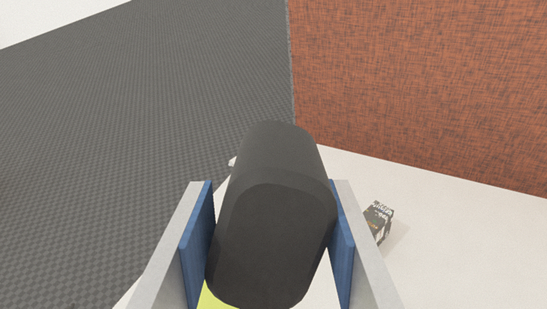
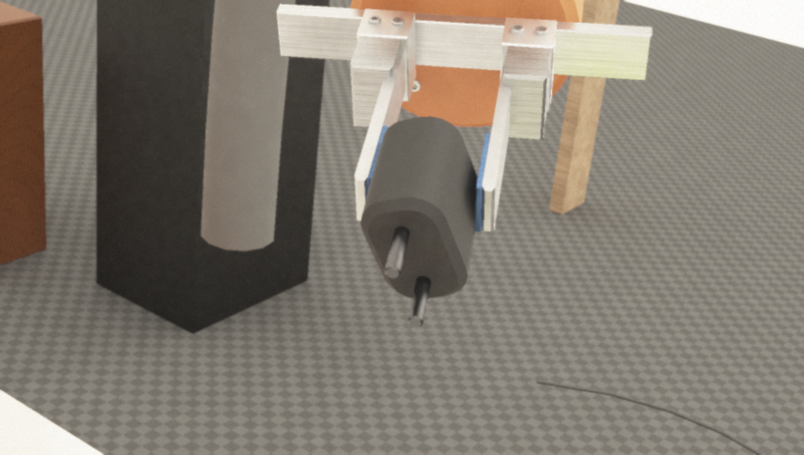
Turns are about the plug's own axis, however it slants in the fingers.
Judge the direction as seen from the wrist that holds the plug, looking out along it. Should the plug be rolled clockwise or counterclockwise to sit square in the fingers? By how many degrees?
17 deg counterclockwise

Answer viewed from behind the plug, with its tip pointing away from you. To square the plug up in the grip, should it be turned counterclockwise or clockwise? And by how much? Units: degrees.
17 deg counterclockwise

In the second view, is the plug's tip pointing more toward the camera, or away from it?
toward
